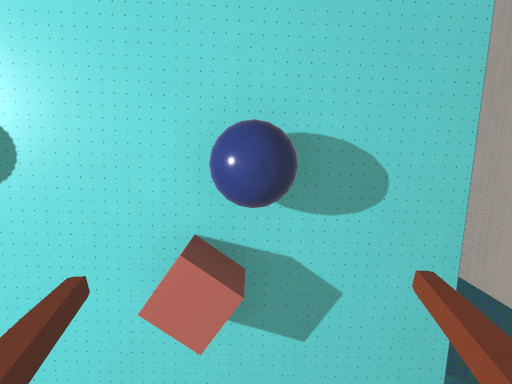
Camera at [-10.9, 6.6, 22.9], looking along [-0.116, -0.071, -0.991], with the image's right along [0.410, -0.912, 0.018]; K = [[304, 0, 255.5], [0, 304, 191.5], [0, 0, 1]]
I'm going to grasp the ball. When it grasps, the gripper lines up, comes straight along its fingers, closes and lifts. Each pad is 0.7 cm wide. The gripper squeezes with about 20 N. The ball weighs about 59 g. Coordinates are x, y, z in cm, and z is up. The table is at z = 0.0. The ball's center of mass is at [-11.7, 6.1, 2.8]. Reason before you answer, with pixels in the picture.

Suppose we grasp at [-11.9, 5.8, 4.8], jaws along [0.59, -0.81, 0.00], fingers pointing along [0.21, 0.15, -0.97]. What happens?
Open fingertips: [173, 188] and [340, 152]
Their height above the table: 4.8 cm
Way in: clear.
The fingers overlap it by 0.9 cm from their tips.
They meet a corner or a slope.
That's too steep for friction to hold.
Answer: It slips out of the fingers as they lift.
